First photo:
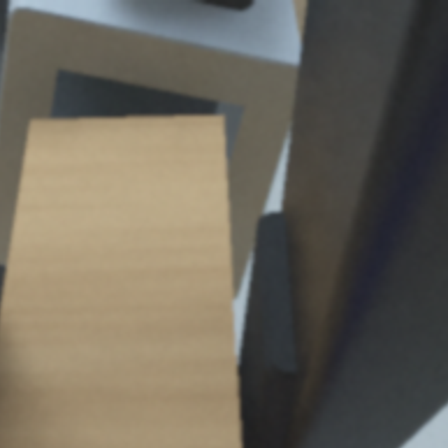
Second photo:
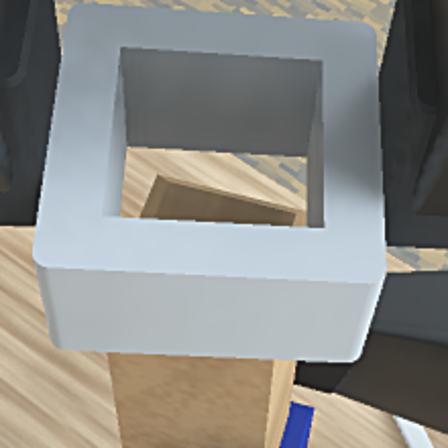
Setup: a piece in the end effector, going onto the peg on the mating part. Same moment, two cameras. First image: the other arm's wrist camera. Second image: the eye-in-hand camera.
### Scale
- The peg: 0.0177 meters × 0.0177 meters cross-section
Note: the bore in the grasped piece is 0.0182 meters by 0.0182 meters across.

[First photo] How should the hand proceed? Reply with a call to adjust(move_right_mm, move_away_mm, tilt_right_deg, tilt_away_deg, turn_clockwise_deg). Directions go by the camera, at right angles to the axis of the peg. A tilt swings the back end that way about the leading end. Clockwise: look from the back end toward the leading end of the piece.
adjust(0.0, 0.0, 1, 2, 14)
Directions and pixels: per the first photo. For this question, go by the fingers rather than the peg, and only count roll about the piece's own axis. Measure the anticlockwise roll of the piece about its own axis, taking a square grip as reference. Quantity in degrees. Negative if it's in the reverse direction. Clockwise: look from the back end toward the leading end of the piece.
0.0
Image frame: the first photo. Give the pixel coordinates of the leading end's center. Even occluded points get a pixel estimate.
[134, 171]
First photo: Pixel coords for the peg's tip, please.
[133, 192]
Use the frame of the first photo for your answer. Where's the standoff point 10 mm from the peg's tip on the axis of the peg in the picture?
[135, 141]
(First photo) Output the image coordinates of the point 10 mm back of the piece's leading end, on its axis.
[134, 119]
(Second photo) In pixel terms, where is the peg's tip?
[213, 250]
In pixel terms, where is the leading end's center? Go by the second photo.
[213, 227]
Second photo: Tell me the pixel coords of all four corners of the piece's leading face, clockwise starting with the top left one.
[81, 104], [354, 121], [361, 364], [48, 351]
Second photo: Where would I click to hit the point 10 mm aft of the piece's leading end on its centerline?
[216, 166]
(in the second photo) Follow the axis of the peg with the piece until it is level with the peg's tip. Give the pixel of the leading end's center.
[213, 250]
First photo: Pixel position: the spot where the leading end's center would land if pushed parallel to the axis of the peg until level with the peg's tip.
[133, 192]
